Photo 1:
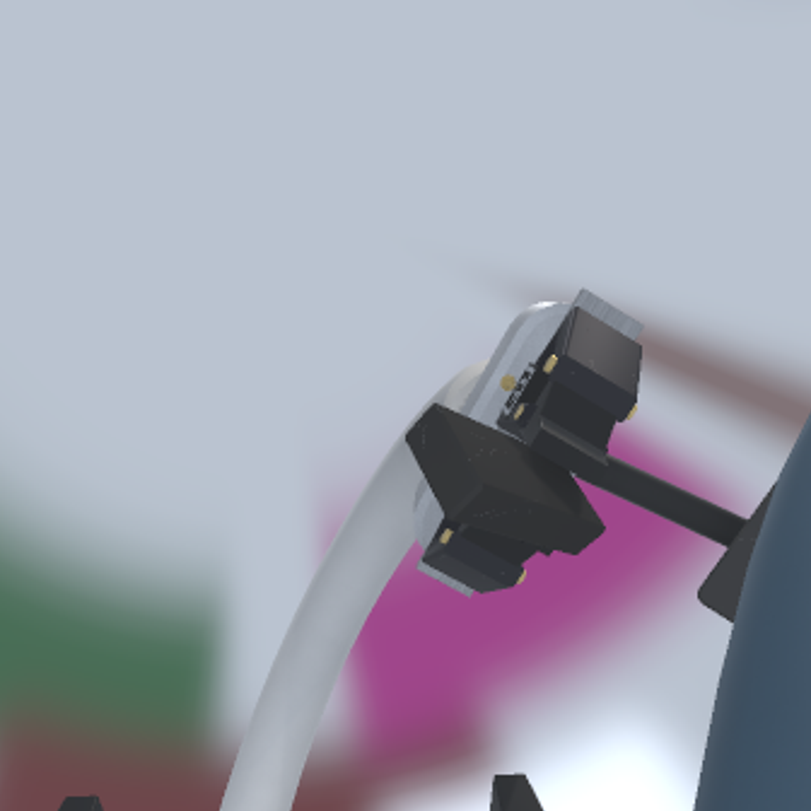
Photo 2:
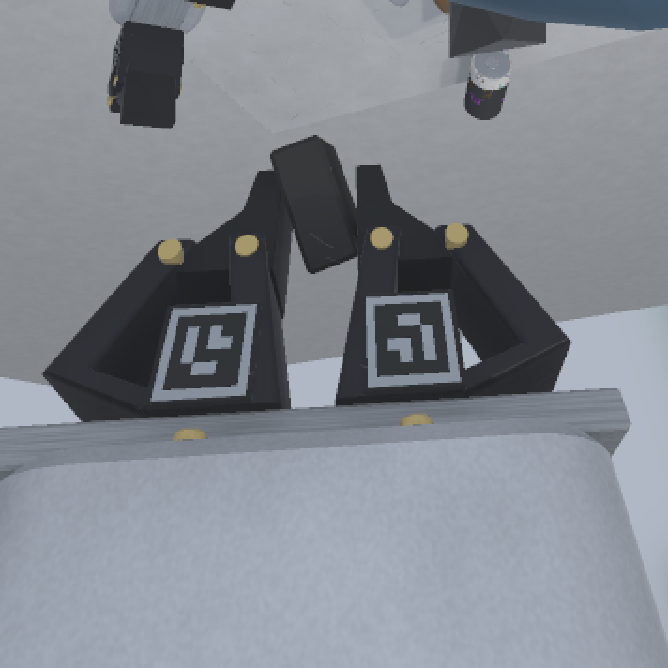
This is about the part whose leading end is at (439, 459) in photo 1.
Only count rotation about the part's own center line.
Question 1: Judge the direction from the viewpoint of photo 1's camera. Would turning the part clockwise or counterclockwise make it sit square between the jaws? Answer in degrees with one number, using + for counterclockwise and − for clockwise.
18
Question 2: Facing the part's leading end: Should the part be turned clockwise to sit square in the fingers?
no
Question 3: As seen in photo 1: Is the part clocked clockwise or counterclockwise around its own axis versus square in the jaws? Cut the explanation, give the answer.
clockwise
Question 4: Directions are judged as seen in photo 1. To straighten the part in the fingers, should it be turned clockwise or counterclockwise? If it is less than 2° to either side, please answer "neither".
counterclockwise
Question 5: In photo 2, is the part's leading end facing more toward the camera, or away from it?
away
